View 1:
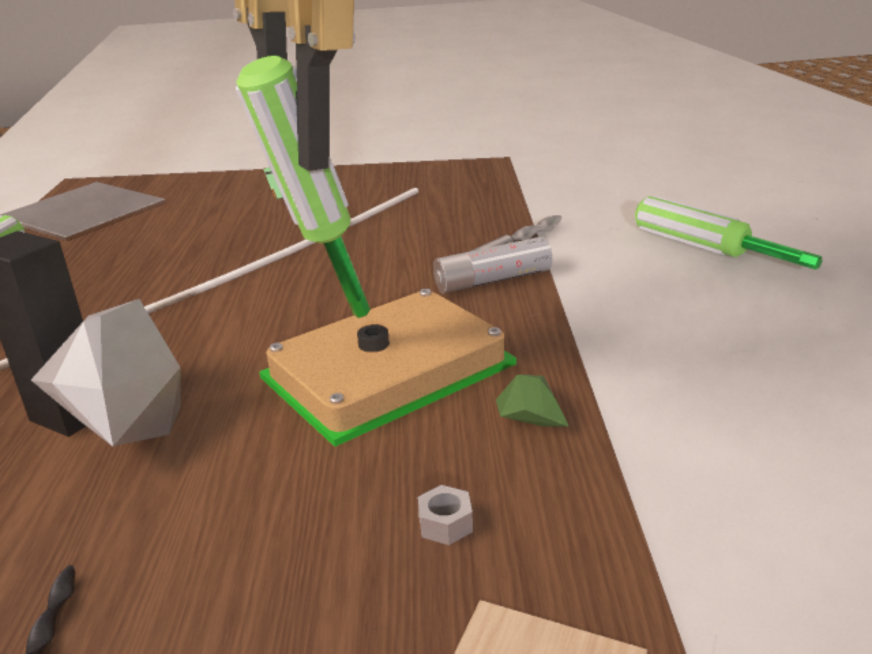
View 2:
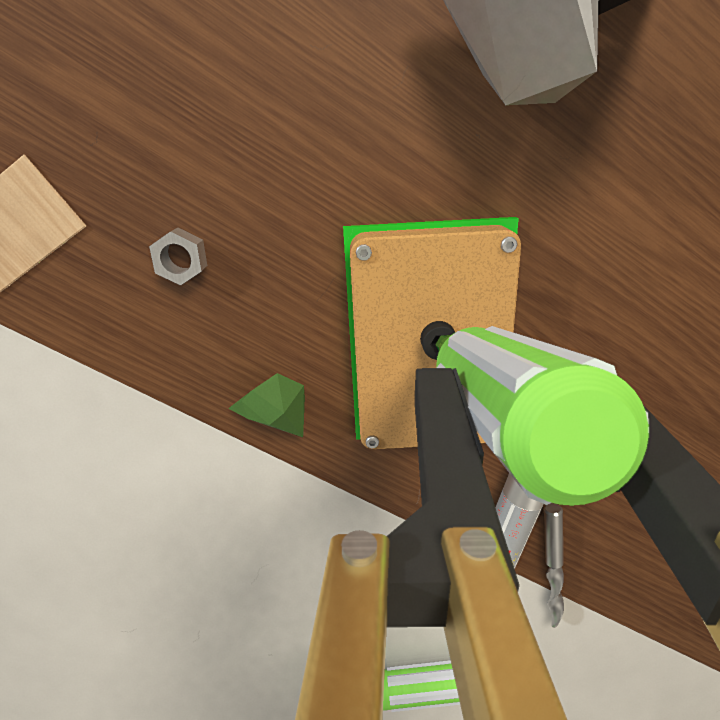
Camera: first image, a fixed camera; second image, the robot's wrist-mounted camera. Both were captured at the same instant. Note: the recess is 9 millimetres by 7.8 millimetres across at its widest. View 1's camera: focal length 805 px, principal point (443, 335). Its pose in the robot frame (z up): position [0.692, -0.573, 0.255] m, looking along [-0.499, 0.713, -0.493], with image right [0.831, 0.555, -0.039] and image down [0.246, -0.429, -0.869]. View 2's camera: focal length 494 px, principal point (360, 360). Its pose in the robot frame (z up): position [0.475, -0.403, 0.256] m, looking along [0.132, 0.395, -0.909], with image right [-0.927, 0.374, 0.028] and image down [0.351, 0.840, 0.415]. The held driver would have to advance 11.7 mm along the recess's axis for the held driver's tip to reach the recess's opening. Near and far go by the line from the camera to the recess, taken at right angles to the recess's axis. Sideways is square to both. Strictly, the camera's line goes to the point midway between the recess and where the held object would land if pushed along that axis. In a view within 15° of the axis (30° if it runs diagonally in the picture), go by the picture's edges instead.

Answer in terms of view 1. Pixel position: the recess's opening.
(372, 331)
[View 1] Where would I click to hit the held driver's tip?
(362, 313)
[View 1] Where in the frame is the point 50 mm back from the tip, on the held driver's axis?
(326, 226)
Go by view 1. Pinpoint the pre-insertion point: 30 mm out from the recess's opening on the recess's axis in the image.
(367, 275)
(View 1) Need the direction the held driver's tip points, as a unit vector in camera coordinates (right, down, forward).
[0.25, 0.74, 0.63]
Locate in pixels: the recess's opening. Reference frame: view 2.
(440, 344)
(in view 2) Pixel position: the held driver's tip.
(446, 344)
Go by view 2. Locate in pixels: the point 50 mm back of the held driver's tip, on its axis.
(474, 364)
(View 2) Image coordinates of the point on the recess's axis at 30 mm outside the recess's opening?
(455, 375)
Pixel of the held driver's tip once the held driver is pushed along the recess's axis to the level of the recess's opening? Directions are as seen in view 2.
(440, 333)
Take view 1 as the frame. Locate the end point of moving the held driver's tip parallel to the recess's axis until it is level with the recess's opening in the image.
(364, 334)
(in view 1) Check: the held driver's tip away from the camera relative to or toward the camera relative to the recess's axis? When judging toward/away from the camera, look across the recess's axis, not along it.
toward
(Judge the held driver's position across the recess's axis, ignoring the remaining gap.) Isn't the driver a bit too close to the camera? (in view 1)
Yes
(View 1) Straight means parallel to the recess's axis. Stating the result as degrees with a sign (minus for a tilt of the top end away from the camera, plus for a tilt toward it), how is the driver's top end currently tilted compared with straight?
+9°
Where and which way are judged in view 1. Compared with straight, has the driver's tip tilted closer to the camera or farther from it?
Farther from the camera.
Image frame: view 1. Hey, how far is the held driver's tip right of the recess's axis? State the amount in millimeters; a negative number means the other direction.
-4.0
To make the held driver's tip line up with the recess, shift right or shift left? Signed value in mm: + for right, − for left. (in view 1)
4.0
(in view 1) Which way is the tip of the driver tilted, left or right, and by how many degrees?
Right, 13 degrees
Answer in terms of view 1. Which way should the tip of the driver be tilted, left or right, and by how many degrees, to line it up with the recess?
Left, 13 degrees
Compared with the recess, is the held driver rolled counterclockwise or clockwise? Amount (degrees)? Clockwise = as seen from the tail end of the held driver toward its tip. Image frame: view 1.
clockwise, 2°
